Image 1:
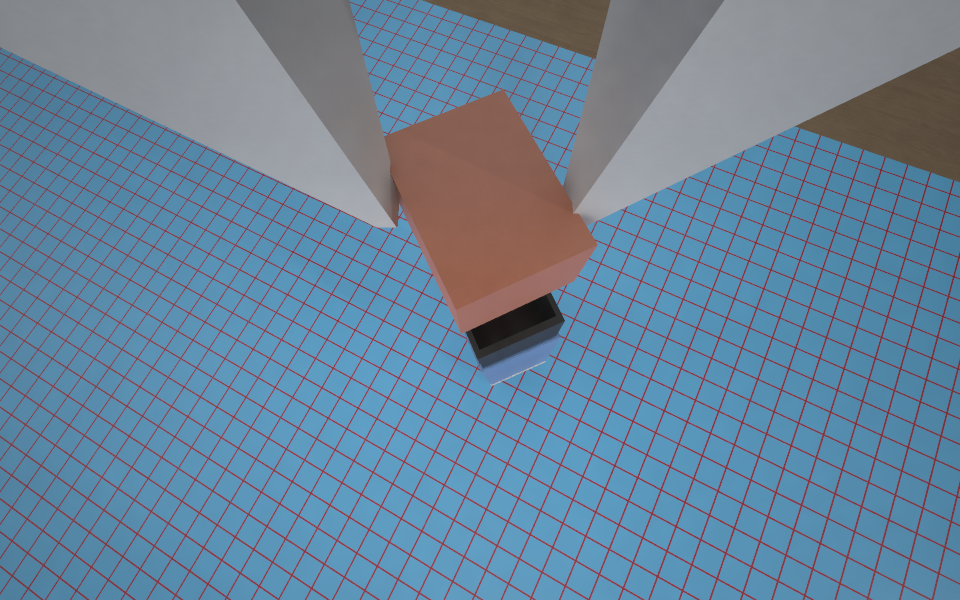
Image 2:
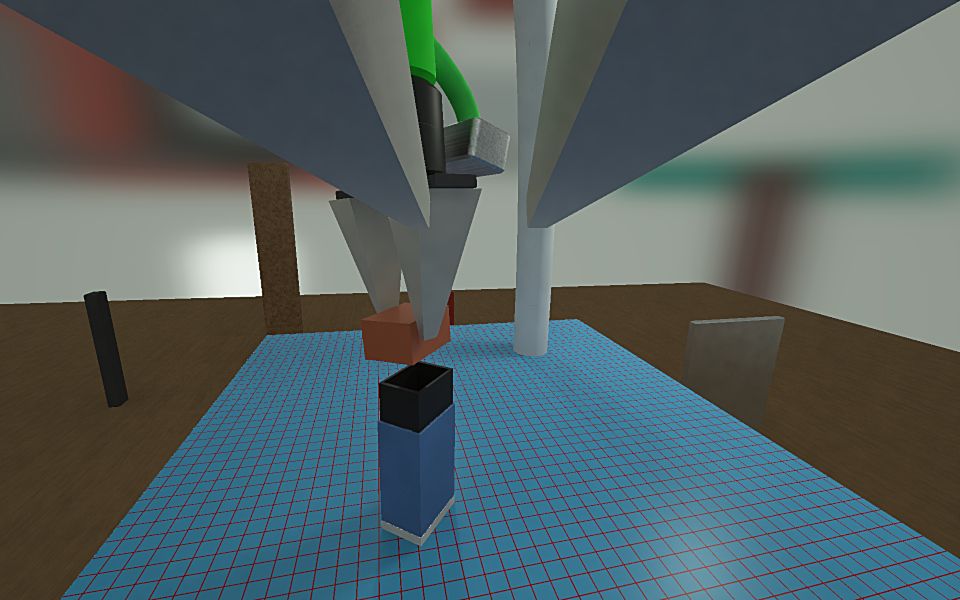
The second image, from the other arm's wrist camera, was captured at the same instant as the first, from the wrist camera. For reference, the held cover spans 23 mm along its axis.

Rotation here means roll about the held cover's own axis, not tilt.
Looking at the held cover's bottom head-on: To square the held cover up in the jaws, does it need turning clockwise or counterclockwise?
counterclockwise
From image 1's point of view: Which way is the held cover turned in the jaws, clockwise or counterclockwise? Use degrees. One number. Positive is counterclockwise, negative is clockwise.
+25.6
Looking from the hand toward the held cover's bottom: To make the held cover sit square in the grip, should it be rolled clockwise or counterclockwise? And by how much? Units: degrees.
clockwise, 25.6 deg
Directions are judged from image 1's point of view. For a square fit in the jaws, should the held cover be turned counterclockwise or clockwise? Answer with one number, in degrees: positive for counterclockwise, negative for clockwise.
-25.6
